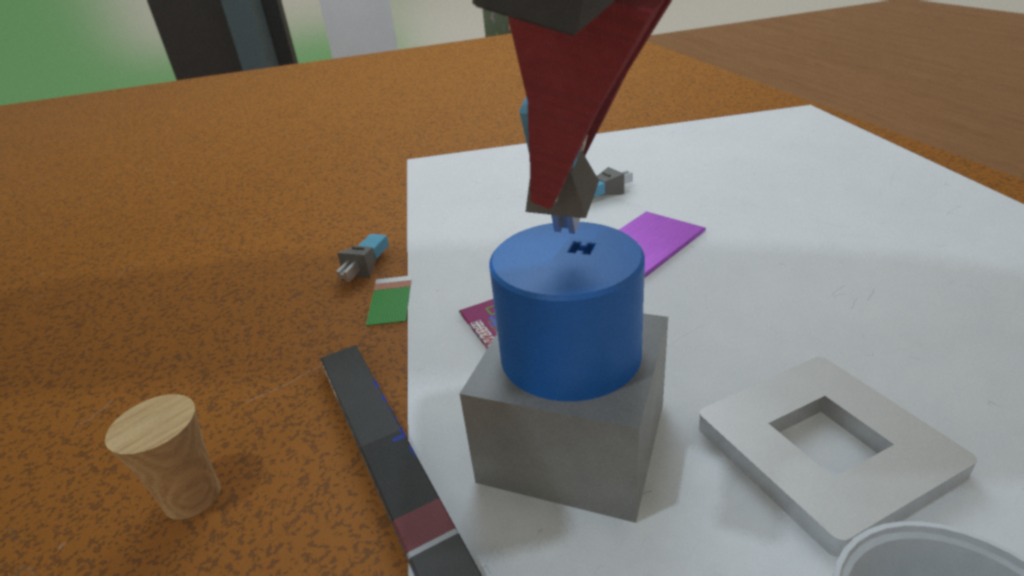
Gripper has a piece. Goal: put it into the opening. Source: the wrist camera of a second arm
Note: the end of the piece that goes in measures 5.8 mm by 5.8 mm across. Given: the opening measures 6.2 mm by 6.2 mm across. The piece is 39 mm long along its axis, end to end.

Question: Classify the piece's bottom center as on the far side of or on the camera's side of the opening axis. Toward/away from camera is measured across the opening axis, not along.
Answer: Camera's side
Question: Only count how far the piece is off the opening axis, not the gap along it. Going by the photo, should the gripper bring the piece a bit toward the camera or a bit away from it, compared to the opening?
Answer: A bit away from the camera, 3 mm.
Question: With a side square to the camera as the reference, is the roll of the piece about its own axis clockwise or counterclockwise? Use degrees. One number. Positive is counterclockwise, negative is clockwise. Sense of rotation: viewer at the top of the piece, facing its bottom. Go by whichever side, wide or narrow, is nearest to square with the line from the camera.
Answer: -23
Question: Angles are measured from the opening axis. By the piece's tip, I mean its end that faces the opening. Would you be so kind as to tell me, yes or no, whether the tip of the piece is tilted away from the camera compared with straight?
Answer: Yes
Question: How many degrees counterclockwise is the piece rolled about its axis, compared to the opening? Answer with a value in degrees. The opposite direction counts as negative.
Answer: -1
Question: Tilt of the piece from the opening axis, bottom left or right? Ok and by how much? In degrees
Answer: 5° right
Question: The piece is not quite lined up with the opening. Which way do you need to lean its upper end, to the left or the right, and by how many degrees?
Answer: To the right, 5°
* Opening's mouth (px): [581, 247]
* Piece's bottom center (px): [567, 225]
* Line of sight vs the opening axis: 61°
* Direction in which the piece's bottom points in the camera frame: [0.19, 0.60, 0.78]
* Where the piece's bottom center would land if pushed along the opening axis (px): [568, 253]
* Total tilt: 21°
